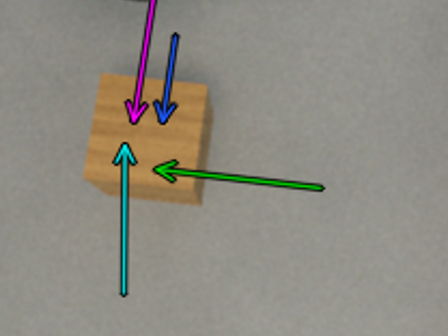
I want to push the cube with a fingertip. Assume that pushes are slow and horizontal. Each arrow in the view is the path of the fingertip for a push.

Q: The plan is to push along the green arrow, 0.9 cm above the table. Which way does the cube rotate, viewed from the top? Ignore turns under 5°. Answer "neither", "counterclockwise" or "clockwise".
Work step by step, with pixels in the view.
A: The push goes from (321, 188) to (156, 169).
In the view, it goes mostly left.
The center of mass is at (154, 143). Projected to the push's height, it's at (157, 148).
The push's line passes below the center of mass.
Pushing left, below the center of mass, turns it clockwise.
Answer: clockwise
